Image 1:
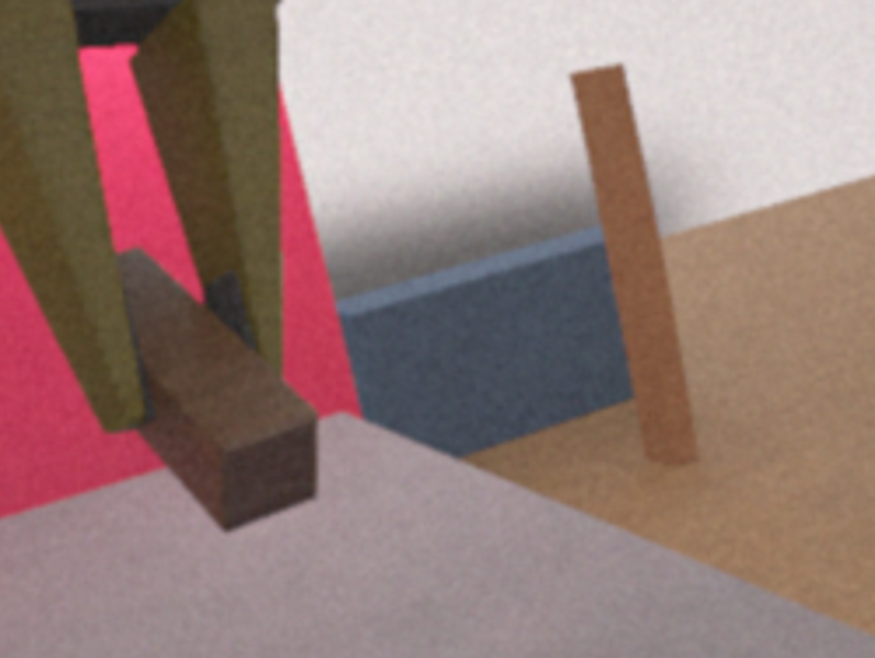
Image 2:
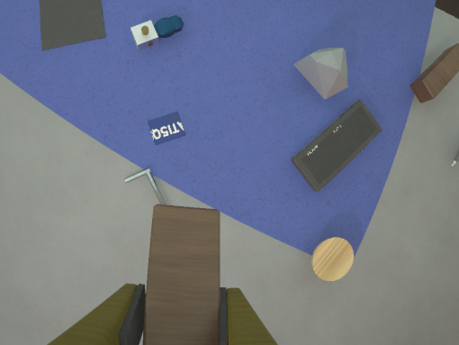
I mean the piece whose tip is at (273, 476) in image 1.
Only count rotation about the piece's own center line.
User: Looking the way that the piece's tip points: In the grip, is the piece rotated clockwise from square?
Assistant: Yes
